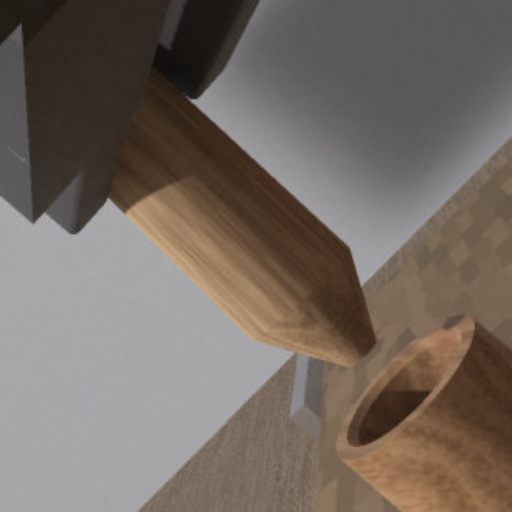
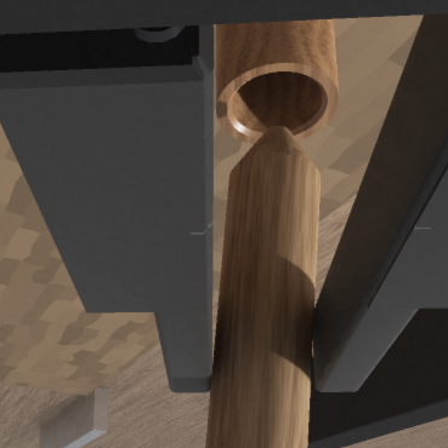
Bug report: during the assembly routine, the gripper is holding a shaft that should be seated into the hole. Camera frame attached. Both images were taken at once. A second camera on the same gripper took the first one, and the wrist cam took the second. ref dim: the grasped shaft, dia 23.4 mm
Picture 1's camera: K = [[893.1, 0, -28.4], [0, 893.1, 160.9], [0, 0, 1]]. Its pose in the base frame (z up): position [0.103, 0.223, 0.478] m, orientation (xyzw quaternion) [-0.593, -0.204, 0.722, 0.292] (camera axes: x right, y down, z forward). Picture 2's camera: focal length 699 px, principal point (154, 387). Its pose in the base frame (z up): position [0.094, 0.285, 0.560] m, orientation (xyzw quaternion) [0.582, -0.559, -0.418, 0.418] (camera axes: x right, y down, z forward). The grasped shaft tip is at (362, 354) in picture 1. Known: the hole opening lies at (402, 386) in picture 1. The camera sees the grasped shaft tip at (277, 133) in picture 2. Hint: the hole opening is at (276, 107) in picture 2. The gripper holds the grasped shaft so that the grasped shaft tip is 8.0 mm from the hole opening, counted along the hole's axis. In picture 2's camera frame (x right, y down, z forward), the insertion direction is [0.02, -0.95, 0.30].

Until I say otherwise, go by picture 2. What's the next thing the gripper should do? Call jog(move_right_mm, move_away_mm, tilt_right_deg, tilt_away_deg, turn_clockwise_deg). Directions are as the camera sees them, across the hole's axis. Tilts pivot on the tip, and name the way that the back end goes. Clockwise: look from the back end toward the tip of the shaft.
jog(0.0, -0.2, 5, -1, 0)
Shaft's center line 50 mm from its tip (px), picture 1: (151, 152)
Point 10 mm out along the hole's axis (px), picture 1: (353, 345)
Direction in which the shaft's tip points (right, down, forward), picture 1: [0.67, 0.69, -0.26]
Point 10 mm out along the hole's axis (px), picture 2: (277, 139)
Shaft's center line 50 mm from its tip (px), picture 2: (265, 309)
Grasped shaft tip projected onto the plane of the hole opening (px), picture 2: (276, 108)
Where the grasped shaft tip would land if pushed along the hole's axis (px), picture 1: (401, 386)
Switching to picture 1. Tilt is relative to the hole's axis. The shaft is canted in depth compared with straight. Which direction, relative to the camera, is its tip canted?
Toward the camera
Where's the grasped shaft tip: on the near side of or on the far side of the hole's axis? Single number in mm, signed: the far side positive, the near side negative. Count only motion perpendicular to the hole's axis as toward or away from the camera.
0
